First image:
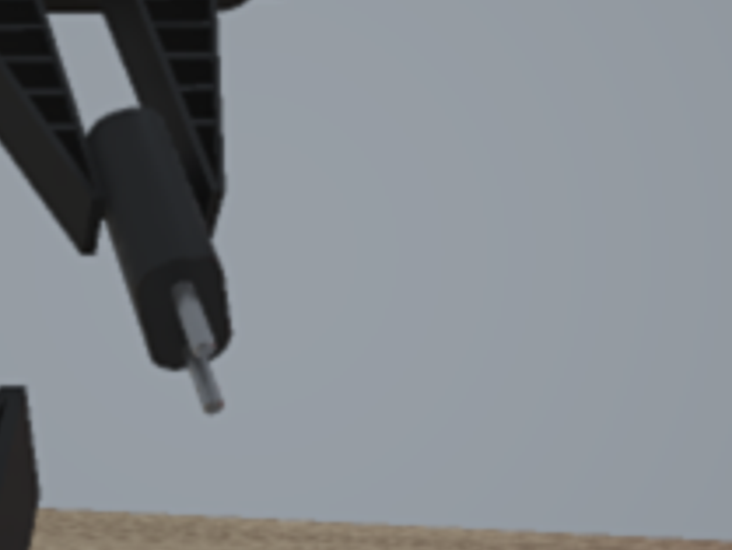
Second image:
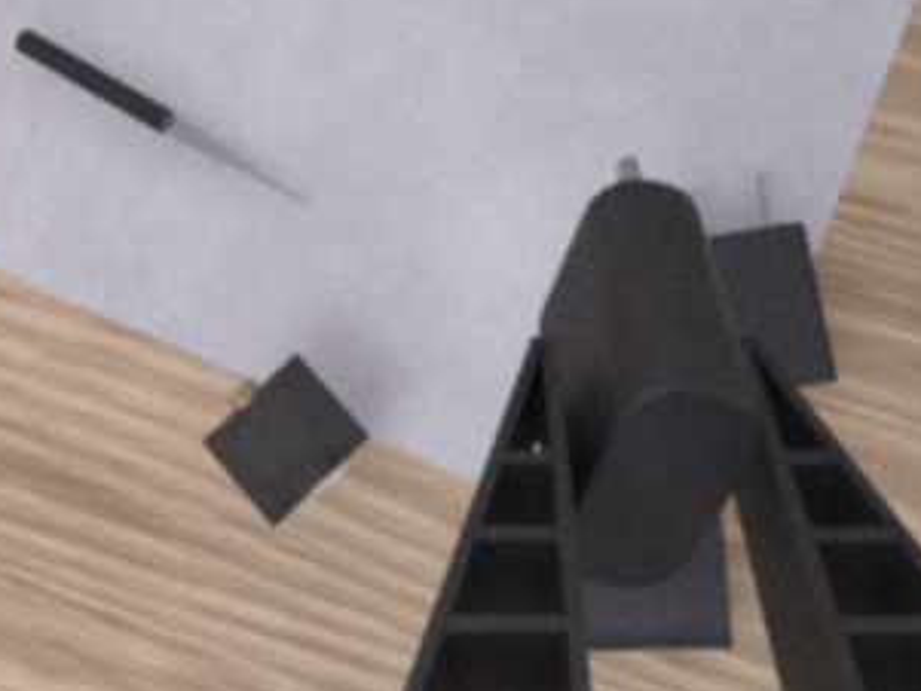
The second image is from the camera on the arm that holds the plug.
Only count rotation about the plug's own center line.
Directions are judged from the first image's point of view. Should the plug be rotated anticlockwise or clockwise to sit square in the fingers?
Clockwise
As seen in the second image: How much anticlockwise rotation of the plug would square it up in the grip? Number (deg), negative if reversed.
17
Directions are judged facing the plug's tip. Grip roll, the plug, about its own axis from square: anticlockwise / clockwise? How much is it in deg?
Anticlockwise, 17°
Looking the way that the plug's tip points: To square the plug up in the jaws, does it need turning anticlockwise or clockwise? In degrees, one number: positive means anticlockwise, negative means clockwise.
17
